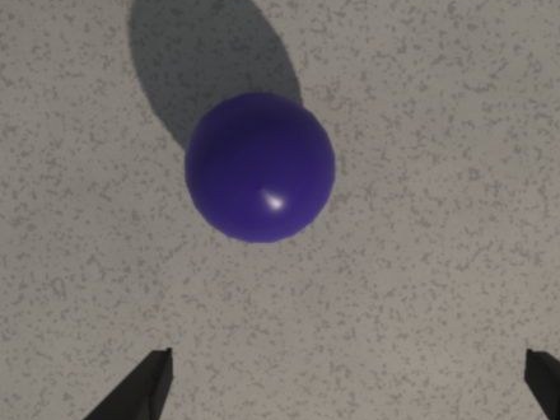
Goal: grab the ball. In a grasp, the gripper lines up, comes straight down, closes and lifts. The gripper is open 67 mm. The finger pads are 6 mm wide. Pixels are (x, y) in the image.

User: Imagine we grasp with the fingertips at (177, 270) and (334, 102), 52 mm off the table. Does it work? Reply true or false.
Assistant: false
